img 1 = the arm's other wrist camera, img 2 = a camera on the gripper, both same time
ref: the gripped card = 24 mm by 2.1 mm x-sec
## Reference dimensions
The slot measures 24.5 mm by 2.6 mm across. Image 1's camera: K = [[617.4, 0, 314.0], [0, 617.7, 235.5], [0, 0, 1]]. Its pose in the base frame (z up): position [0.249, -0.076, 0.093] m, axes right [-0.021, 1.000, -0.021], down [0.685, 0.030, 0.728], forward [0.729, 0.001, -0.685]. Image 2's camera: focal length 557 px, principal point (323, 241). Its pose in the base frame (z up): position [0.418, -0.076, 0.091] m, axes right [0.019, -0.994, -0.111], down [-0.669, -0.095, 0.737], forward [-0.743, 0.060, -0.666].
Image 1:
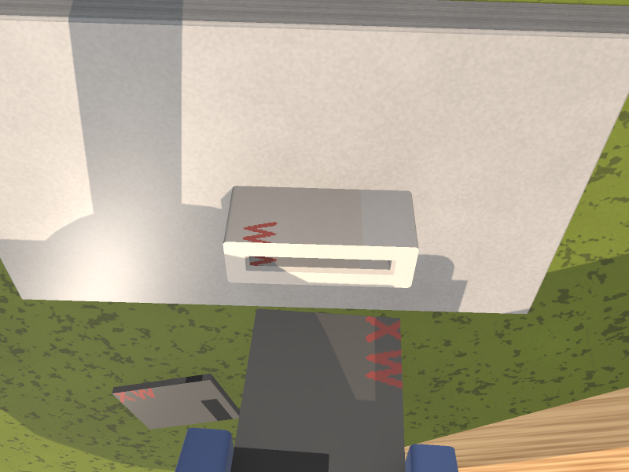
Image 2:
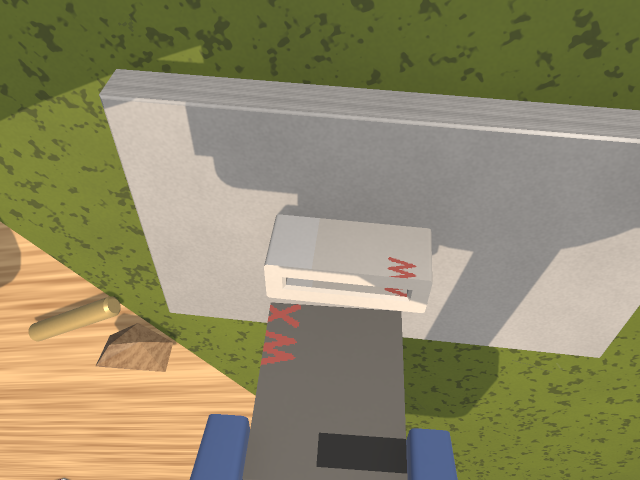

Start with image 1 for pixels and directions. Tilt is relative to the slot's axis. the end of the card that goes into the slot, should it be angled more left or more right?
left
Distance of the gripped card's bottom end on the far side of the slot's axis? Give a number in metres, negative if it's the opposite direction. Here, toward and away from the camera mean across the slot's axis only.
0.0039
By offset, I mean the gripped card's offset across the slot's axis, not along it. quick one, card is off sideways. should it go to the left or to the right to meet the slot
to the left
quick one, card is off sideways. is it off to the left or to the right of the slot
to the right
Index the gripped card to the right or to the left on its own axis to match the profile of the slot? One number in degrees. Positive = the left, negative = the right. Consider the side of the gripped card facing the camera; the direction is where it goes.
0
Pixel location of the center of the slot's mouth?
(320, 265)
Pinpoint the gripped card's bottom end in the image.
(327, 316)
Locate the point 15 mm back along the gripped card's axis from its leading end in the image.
(322, 397)
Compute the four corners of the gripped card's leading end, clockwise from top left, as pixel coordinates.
(256, 307), (400, 317), (398, 324), (257, 315)
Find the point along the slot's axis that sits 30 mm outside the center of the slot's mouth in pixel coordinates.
(317, 430)
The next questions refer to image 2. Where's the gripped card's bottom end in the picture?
(335, 309)
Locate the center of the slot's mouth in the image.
(346, 289)
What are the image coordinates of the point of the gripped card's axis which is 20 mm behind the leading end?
(329, 411)
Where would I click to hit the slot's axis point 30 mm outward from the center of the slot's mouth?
(330, 435)
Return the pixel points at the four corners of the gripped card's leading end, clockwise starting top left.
(270, 301), (401, 310), (400, 317), (271, 308)
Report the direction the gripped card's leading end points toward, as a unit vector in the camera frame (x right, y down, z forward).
[0.07, -0.73, 0.68]
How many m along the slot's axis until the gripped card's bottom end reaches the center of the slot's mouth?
0.0078 m
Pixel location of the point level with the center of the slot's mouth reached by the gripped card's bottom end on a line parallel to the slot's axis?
(339, 276)
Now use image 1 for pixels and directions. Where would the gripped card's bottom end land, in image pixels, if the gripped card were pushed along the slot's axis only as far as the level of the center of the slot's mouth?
(328, 280)
